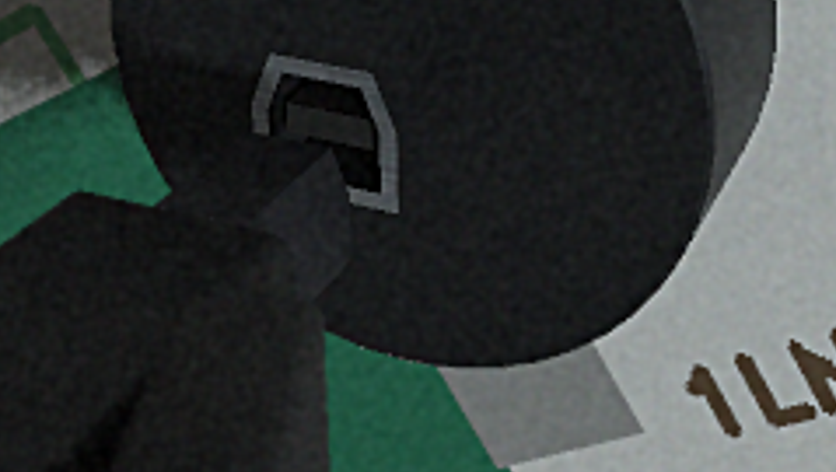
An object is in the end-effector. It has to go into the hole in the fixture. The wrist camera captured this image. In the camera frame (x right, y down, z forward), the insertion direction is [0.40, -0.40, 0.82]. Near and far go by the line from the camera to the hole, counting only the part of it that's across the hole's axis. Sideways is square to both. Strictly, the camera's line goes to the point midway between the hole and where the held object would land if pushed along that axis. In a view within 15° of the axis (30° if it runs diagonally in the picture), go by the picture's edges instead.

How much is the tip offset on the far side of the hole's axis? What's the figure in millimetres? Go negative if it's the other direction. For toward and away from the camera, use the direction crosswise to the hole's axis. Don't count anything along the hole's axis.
-2.6

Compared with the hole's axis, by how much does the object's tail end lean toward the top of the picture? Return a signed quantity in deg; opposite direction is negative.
1

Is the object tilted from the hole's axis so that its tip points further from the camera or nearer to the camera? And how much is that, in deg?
Further, 3°
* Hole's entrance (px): [323, 131]
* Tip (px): [292, 192]
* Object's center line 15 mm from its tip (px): [155, 316]
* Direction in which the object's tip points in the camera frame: [0.37, -0.37, 0.85]
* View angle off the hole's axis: 40°

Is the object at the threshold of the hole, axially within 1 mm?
No
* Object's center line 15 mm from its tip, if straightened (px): [151, 325]
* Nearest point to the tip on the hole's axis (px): [252, 195]
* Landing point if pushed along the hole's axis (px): [361, 126]
